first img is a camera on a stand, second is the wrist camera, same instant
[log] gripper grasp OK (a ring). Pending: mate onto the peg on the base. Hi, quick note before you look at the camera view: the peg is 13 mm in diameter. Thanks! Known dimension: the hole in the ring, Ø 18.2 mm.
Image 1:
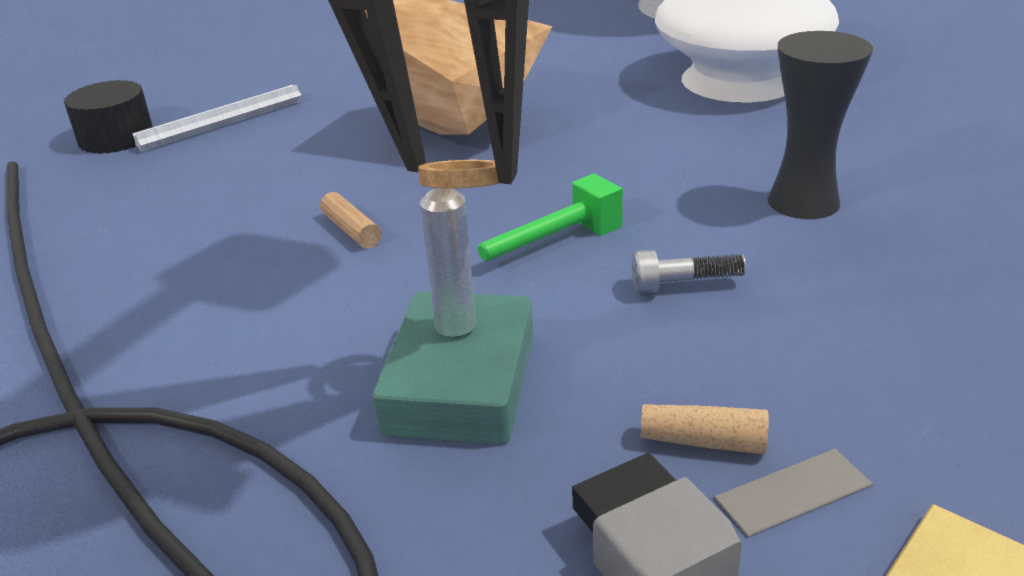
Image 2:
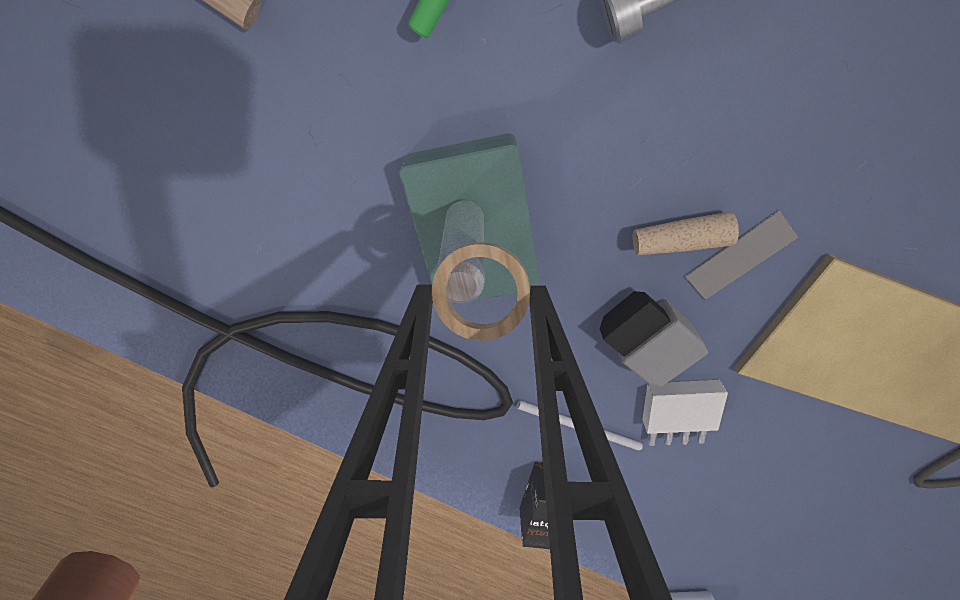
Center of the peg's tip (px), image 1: (441, 194)
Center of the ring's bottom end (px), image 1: (462, 182)
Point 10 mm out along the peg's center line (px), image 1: (438, 163)
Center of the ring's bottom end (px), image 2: (482, 289)
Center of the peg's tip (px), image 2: (459, 286)
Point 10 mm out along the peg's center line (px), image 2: (457, 307)
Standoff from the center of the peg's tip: 4 mm
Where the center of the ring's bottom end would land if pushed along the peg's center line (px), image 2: (482, 281)
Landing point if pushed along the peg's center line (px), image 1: (463, 194)

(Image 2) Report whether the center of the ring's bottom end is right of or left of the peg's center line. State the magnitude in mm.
Right, 6 mm

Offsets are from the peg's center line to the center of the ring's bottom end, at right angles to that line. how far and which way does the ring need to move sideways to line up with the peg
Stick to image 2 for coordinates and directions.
6 mm left

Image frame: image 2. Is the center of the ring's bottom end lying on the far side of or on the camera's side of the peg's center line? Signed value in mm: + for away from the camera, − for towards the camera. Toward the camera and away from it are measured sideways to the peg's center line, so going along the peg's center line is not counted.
-2

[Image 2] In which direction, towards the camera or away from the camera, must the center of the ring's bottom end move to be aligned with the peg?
Away

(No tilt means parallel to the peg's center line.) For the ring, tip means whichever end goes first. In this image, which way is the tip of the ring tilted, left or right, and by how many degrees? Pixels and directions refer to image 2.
Right, 7 degrees

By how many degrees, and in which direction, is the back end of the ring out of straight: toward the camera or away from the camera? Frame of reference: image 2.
18°, toward the camera

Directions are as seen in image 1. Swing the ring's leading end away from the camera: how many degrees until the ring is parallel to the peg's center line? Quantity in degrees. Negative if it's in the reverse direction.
19

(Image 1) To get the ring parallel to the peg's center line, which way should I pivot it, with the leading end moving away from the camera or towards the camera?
Away
